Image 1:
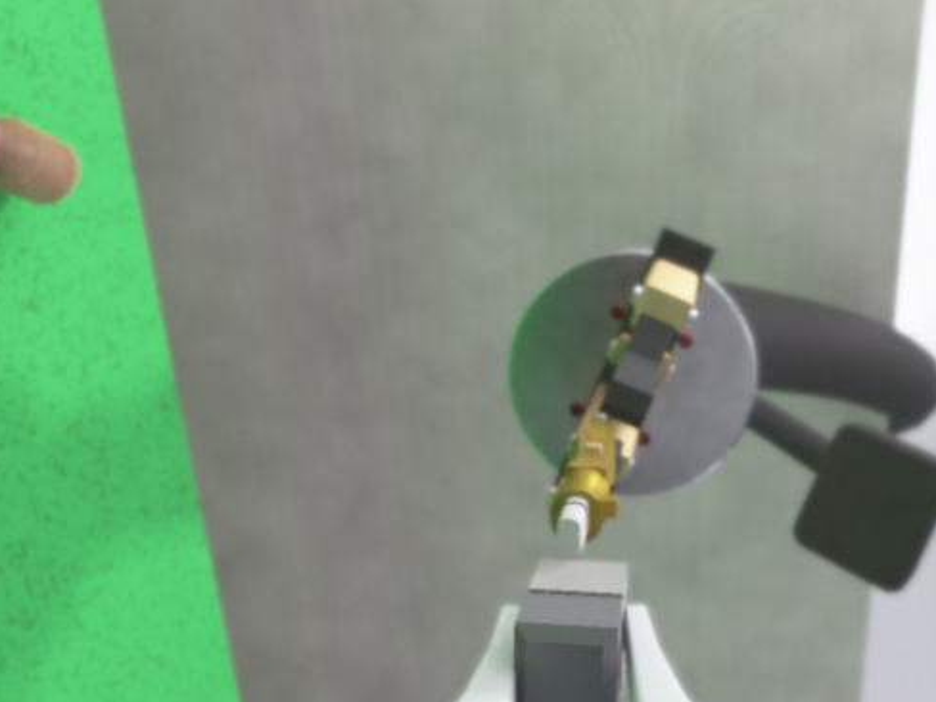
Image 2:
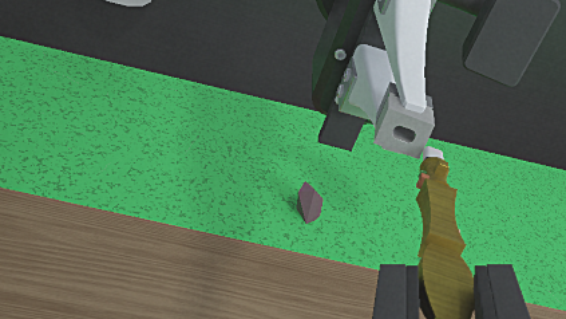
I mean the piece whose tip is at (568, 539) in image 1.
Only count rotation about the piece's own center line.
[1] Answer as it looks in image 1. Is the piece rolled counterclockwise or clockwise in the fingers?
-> Counterclockwise
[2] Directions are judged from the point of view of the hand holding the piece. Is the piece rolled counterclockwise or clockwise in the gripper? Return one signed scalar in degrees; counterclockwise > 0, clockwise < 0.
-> -22
